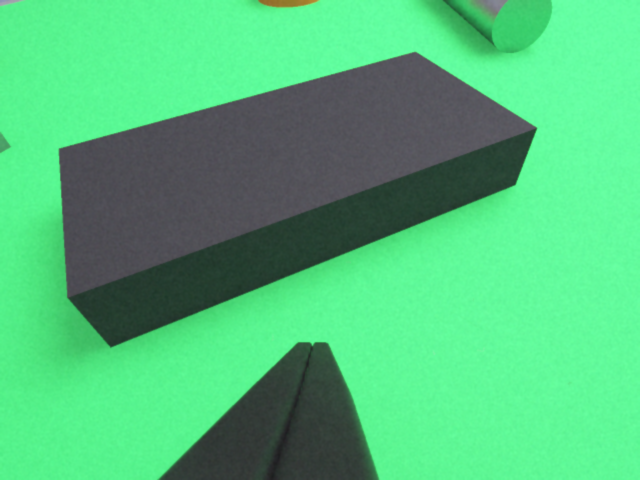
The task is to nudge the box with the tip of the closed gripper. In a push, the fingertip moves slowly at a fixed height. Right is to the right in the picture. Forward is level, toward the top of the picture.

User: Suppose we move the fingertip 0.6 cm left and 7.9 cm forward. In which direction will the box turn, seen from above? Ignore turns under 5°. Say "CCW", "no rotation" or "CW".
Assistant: no rotation
